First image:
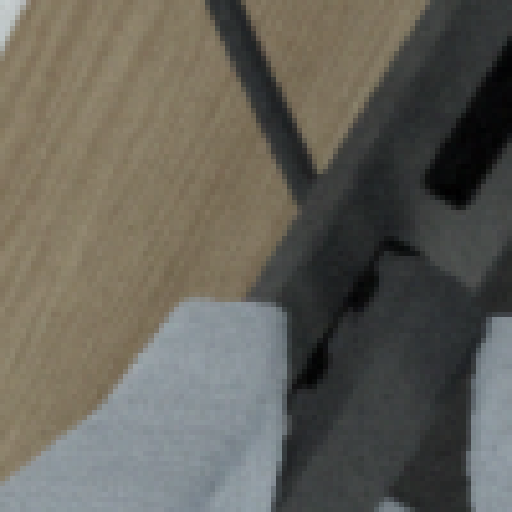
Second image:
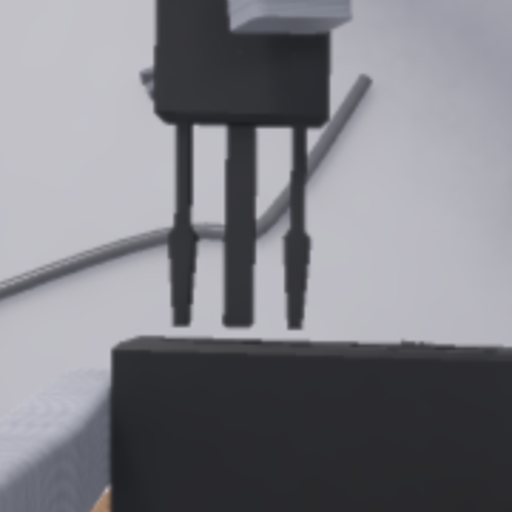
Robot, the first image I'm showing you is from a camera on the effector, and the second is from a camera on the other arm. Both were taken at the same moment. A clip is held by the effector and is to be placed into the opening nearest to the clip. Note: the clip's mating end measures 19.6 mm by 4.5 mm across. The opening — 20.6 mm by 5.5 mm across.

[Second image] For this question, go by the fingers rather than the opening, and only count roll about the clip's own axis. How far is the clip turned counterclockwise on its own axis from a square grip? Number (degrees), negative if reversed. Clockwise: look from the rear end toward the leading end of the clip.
-29
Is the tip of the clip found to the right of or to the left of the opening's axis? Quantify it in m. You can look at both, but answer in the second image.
0.0001 m right
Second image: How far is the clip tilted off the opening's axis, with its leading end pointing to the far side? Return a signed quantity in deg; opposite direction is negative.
0
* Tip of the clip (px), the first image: (358, 336)
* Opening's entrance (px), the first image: (355, 334)
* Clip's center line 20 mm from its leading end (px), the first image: (364, 371)
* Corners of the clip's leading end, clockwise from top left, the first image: (386, 248), (425, 272), (330, 424), (290, 400)
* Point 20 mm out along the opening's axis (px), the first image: (362, 367)
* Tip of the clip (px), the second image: (238, 328)
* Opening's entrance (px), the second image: (237, 341)
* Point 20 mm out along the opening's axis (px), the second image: (240, 196)
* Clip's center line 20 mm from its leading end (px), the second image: (241, 182)
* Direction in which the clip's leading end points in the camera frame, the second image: [-0.03, 1.00, 0.09]
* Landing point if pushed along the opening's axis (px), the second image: (238, 342)
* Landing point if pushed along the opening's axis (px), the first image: (357, 333)
